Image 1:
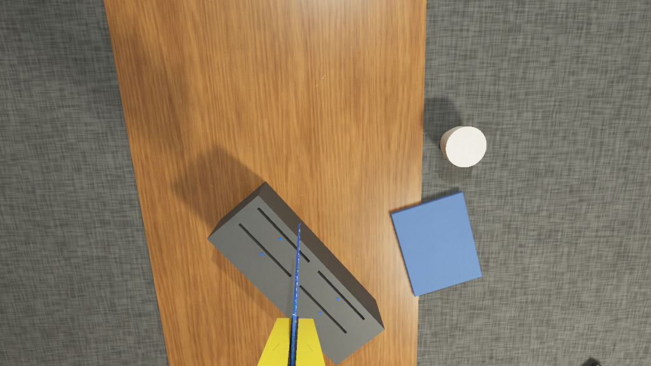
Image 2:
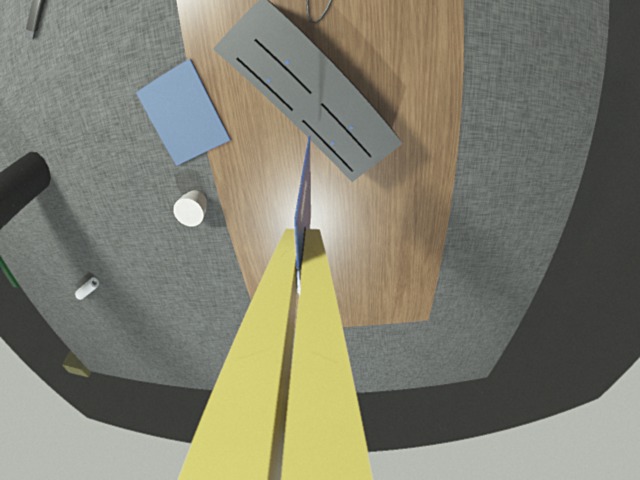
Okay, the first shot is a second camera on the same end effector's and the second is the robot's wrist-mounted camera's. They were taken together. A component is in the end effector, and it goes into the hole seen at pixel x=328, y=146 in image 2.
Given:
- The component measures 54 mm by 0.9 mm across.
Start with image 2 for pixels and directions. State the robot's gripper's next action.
Roll the component 43 degrees anticlockwise, as seen from its rear end. Shift the component 11.6 mm to the right and 2.4 mm toward the viewer. Then push it straight in.
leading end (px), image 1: (297, 267)
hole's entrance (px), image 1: (284, 235)
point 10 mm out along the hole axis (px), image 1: (283, 241)
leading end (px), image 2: (310, 178)
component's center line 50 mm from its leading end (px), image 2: (304, 225)
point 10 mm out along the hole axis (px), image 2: (328, 151)
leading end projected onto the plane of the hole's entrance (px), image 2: (312, 149)
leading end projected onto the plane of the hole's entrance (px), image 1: (300, 233)
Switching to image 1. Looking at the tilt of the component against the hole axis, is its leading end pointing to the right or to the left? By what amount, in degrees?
left, 1 degree
